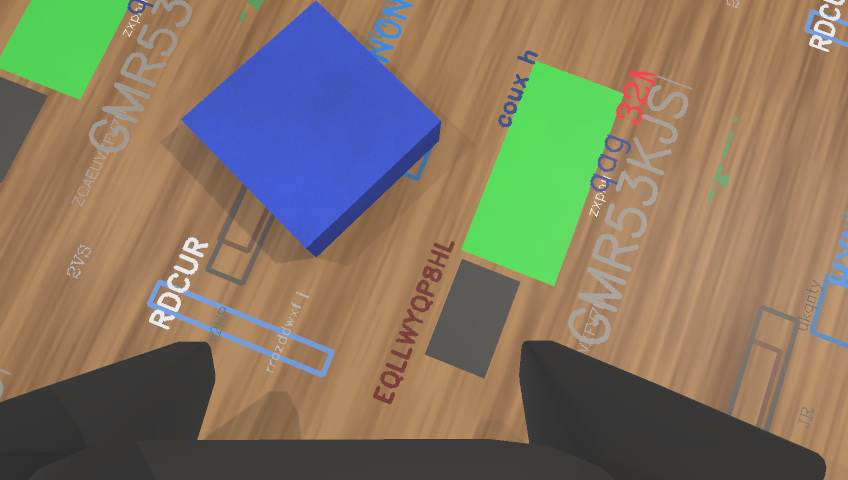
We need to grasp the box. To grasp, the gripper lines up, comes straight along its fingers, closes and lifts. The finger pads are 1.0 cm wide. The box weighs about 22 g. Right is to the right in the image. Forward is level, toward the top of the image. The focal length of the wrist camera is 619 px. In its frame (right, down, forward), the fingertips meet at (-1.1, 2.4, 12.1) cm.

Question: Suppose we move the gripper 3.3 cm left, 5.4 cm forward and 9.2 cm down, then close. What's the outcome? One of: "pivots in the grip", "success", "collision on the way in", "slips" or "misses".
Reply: slips

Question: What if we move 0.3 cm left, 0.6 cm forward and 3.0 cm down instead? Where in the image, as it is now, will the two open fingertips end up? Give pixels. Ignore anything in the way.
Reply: (240, 331) and (485, 331)

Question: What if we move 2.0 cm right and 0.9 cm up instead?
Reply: (308, 362) and (640, 361)

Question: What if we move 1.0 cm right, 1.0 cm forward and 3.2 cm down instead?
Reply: (297, 319) and (538, 318)

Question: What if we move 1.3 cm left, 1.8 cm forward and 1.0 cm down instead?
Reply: (172, 276) and (451, 275)
